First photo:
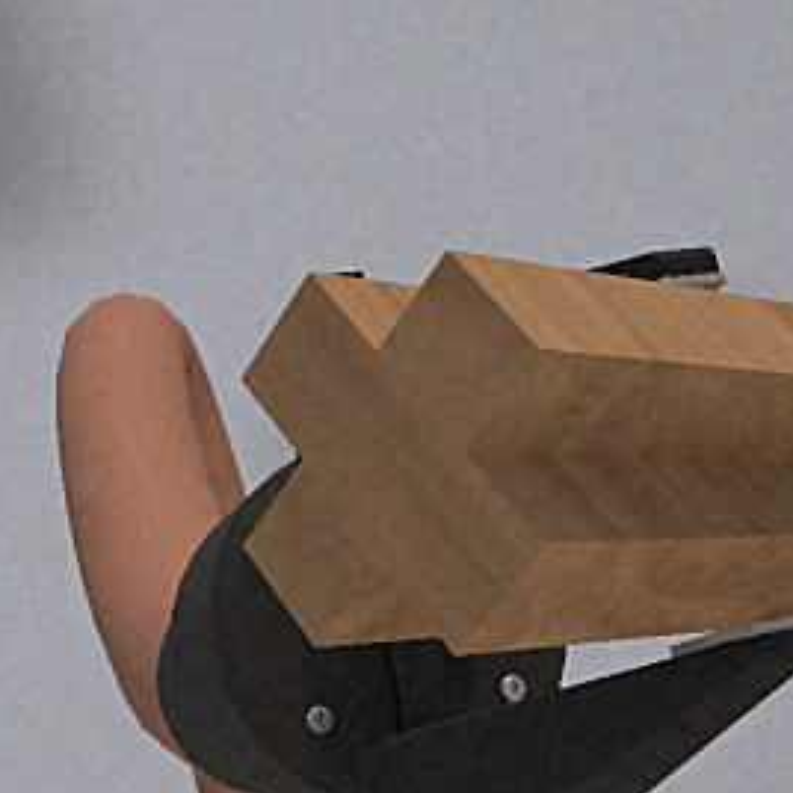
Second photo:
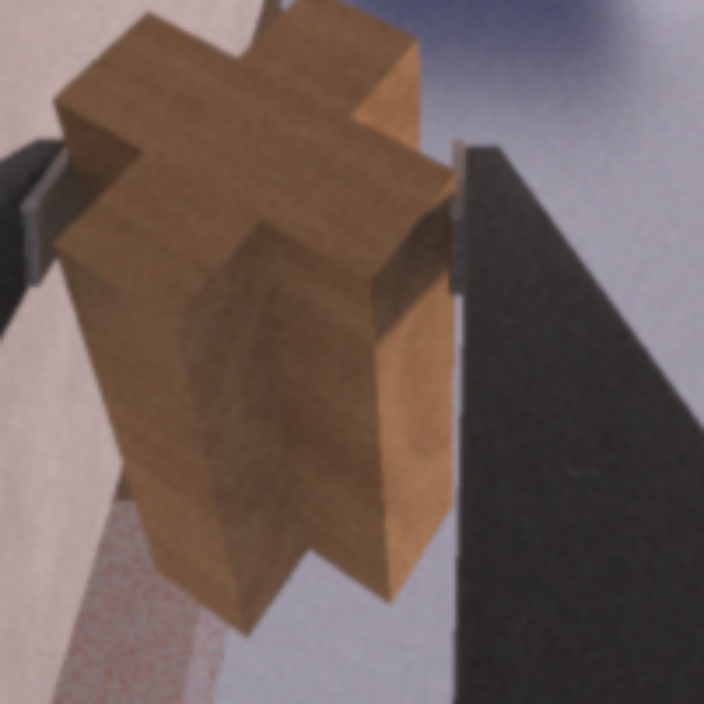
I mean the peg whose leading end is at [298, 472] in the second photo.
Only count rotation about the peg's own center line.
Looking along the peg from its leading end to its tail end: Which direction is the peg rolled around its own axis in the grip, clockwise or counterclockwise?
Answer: Counterclockwise
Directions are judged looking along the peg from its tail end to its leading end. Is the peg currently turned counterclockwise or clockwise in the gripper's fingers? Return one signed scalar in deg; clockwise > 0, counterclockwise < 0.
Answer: 31
